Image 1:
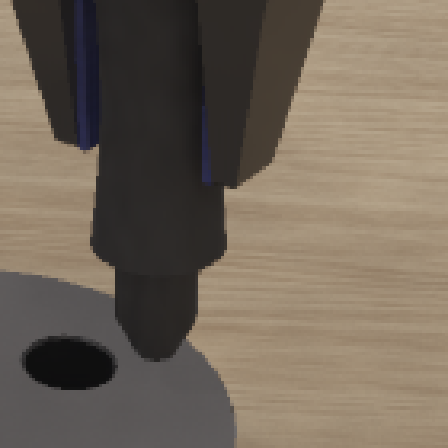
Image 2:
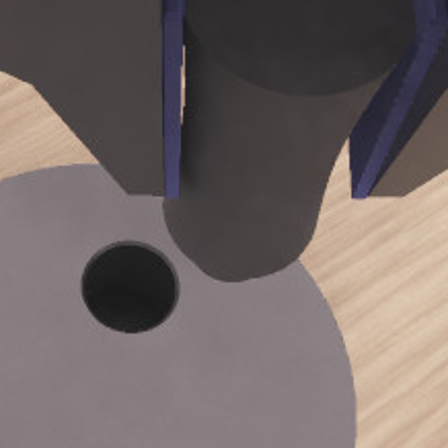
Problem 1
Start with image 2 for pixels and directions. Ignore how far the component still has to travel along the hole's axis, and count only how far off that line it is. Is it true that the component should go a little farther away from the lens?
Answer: No
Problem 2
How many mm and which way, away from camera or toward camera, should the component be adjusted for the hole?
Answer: 6.8 mm toward the camera.
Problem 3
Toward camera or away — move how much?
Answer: 6.8 mm toward the camera.
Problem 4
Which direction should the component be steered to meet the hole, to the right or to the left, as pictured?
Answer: It should be steered to the left.
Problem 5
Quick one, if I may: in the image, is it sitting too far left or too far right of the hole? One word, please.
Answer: right
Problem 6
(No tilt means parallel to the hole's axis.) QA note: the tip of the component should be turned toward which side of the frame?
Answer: Left
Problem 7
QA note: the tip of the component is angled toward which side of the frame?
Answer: Right
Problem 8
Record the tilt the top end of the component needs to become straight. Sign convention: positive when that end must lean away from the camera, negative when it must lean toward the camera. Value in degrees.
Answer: 2°
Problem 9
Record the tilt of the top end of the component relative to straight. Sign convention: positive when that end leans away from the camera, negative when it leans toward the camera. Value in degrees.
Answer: -2°
